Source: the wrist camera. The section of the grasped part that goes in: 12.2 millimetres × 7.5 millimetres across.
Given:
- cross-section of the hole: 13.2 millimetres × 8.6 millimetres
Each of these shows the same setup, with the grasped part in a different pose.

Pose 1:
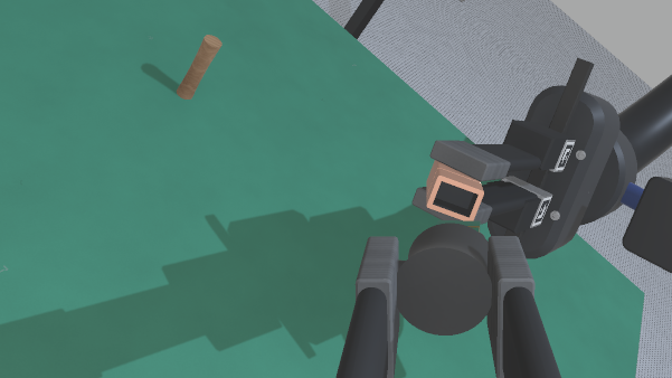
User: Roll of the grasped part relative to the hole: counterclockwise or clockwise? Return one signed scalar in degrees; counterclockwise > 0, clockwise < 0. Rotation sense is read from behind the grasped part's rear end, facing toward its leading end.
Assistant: +22

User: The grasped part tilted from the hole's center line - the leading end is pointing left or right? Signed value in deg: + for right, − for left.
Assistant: +7

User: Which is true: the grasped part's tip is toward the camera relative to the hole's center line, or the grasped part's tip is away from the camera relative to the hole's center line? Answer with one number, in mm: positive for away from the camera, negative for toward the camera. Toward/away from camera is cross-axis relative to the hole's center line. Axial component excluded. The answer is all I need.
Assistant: +2.0

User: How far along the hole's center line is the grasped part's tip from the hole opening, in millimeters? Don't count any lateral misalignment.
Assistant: 29.1 mm

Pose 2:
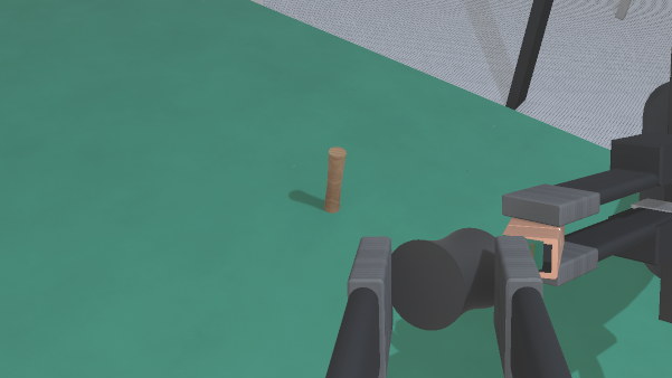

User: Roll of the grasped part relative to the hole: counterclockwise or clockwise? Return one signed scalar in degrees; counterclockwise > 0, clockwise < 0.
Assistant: 0

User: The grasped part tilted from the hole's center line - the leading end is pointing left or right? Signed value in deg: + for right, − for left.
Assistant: +21

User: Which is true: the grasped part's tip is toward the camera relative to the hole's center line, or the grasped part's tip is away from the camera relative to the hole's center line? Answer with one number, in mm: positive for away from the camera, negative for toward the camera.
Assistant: -3.4

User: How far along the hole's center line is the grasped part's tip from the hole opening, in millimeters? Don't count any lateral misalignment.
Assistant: 6.9 mm

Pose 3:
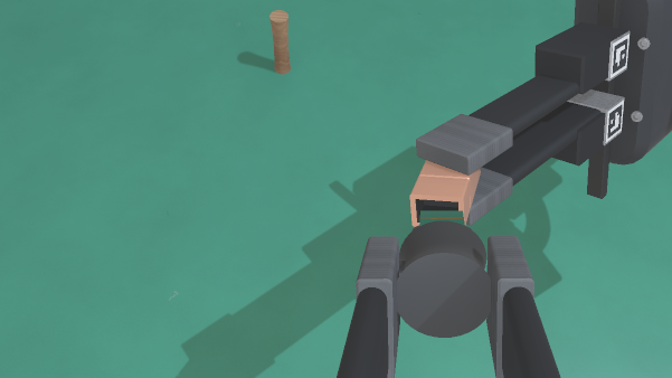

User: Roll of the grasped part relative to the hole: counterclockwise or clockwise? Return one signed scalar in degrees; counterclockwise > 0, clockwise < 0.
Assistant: -2

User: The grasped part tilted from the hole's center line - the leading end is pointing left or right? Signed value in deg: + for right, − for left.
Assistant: -7

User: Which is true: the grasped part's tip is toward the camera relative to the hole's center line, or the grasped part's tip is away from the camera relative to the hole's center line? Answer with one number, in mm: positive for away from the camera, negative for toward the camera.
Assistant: -3.6

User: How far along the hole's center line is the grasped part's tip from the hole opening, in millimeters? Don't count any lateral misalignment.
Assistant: 9.0 mm

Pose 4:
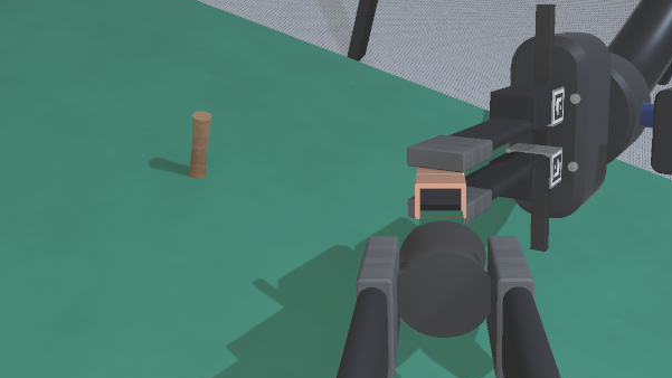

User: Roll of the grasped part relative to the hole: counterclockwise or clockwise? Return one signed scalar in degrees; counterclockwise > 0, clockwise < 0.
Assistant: 0

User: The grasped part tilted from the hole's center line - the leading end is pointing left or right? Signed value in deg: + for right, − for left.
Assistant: 0

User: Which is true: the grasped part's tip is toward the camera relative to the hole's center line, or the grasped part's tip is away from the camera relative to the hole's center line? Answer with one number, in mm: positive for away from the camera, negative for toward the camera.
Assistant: 0.0

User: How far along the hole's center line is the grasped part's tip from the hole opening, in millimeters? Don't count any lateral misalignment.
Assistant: 21.1 mm

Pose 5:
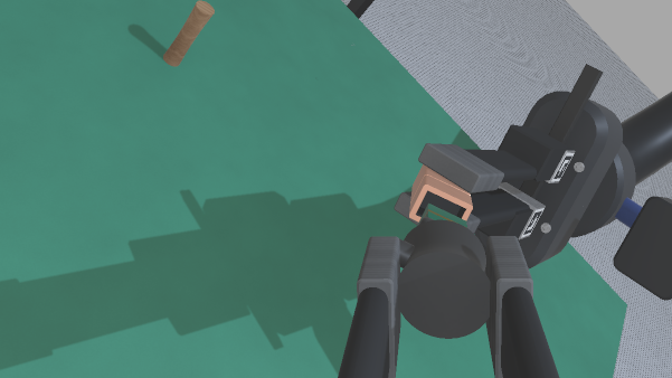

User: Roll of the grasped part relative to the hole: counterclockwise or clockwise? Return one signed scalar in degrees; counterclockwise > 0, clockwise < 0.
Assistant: 0

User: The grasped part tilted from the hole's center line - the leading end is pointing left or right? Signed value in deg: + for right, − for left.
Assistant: 0

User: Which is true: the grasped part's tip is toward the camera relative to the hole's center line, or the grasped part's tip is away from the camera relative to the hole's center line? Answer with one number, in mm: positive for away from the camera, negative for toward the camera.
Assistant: 0.0

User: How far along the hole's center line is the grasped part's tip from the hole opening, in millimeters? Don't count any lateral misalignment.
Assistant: 10.1 mm

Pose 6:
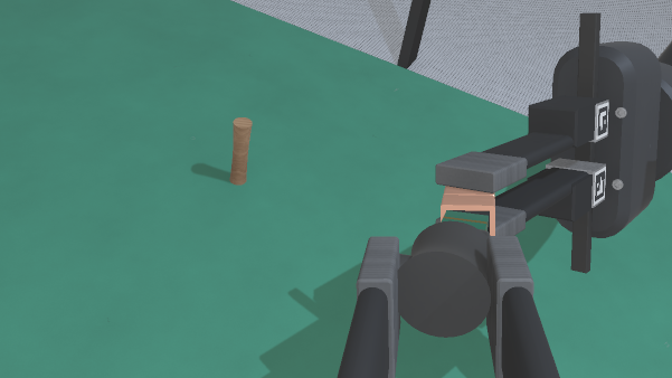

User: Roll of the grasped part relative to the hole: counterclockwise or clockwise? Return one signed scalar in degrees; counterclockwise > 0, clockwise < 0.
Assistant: -5

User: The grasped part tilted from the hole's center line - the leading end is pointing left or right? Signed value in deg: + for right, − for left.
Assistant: +5

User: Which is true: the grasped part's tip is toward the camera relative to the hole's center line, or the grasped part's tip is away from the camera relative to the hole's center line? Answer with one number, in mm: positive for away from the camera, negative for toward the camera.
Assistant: -2.6

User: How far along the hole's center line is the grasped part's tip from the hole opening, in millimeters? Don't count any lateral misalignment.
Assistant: 8.4 mm

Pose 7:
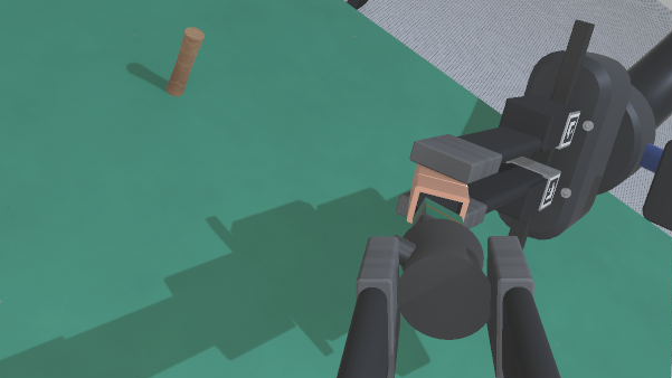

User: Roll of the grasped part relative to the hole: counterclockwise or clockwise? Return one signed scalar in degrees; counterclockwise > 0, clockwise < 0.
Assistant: -15

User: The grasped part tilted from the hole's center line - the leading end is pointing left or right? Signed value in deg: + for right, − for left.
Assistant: -3

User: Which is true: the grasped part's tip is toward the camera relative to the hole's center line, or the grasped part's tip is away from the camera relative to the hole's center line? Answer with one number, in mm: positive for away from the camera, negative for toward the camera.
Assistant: -0.1

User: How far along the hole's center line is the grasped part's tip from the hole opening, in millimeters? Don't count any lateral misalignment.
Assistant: 5.5 mm
